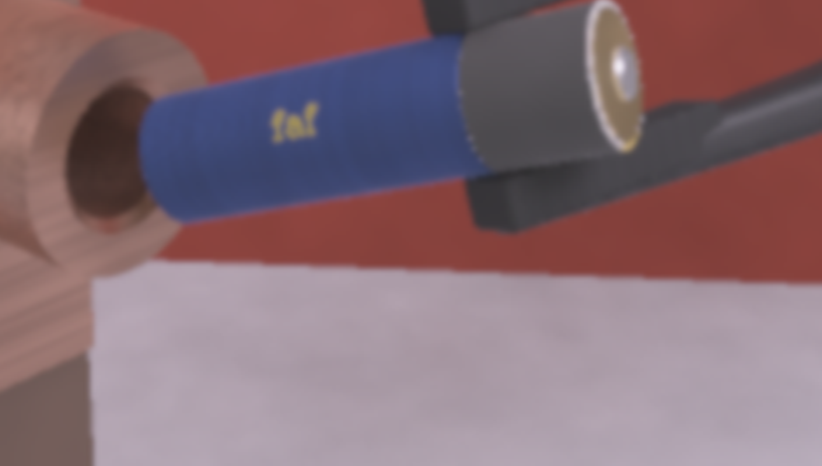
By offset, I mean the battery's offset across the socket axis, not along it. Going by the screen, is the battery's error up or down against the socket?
The error is up on the screen.
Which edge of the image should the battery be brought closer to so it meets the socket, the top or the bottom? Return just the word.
bottom
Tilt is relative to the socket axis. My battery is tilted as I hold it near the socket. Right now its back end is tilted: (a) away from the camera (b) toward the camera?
a
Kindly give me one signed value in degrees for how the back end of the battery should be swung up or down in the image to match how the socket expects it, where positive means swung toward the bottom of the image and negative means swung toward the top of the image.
+25°
